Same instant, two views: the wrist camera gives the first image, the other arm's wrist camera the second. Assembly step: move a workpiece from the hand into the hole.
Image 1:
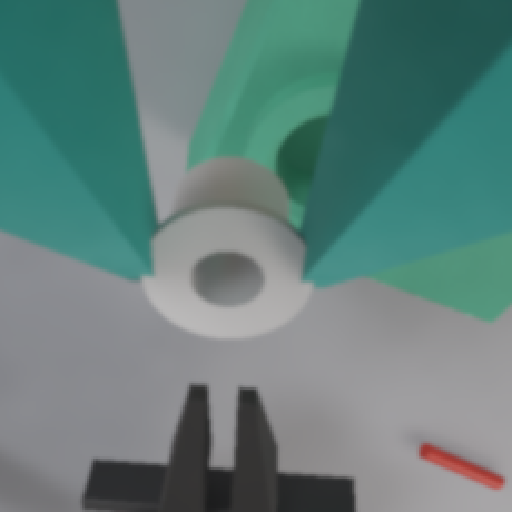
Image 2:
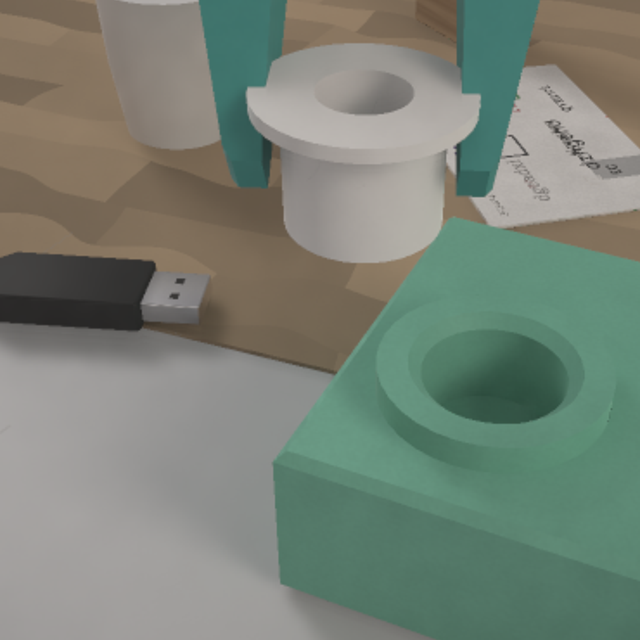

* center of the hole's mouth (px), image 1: (327, 170)
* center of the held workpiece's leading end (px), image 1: (230, 209)
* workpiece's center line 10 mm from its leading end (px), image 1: (229, 245)
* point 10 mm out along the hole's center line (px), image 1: (330, 200)
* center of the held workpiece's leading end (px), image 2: (363, 217)
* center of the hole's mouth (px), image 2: (495, 364)
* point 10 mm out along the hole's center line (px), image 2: (502, 310)
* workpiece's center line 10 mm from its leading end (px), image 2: (363, 153)
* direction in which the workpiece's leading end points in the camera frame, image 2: [-0.04, 0.76, 0.65]
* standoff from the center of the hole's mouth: 21.3 mm
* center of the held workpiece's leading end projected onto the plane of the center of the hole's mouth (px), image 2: (361, 338)
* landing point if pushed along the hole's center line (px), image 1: (233, 144)
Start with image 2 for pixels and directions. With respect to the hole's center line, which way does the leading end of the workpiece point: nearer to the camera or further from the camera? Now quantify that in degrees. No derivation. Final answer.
1° further
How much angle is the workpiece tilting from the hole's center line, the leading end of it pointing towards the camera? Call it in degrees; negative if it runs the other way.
-1
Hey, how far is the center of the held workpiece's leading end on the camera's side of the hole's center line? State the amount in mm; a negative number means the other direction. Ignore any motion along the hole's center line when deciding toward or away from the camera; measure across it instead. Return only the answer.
-4.1
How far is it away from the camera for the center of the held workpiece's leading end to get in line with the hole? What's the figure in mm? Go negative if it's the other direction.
-4.1
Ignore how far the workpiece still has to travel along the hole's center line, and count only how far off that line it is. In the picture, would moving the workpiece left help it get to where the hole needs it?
No
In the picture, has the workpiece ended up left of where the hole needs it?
Yes
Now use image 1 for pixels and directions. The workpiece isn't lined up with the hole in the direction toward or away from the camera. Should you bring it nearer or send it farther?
Farther
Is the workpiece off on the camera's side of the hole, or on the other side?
the camera's side
